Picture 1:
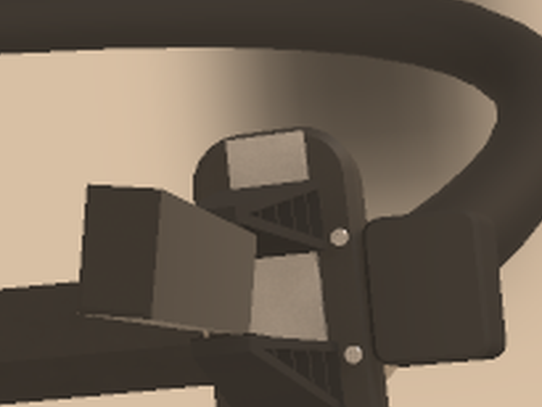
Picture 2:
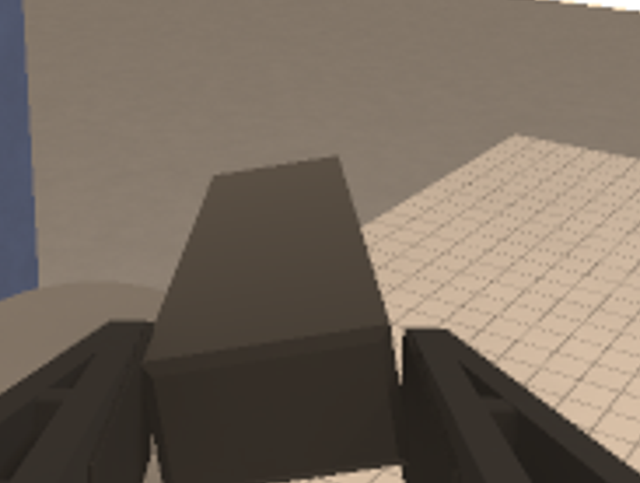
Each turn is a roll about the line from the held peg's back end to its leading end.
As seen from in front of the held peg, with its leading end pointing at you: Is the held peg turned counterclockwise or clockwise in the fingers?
clockwise

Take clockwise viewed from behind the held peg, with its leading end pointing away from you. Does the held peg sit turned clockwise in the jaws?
no

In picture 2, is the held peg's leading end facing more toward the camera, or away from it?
away
